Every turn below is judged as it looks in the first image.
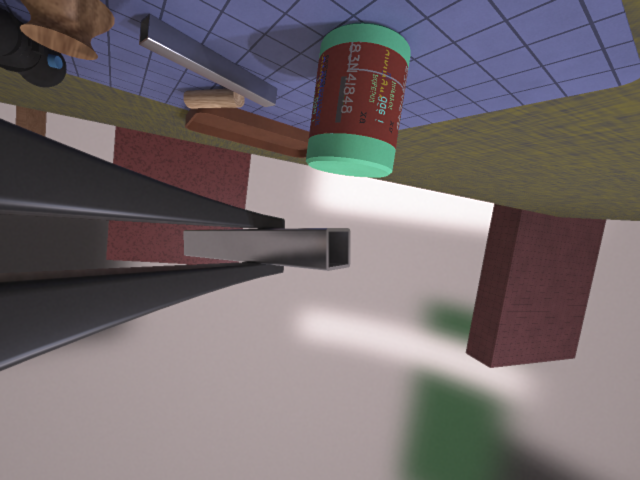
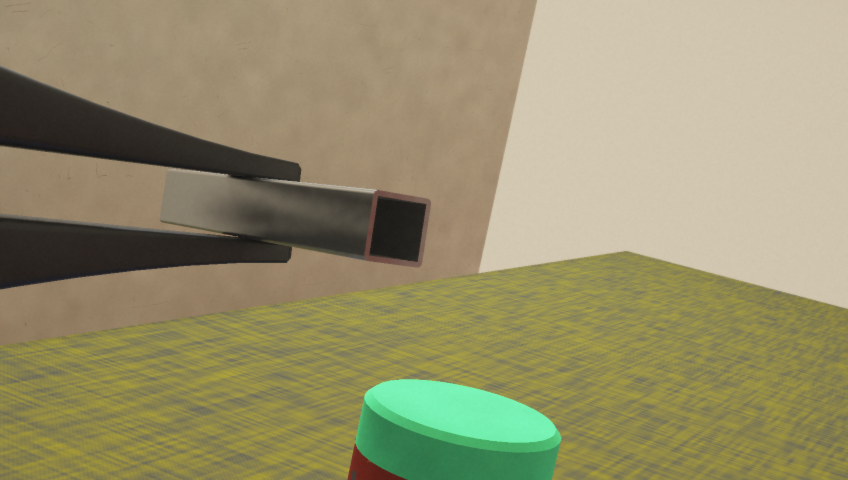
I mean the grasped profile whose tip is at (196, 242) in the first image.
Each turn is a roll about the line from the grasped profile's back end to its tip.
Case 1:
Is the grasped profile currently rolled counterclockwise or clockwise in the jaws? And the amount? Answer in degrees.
counterclockwise, 2°
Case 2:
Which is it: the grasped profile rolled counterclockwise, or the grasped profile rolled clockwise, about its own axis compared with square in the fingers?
counterclockwise
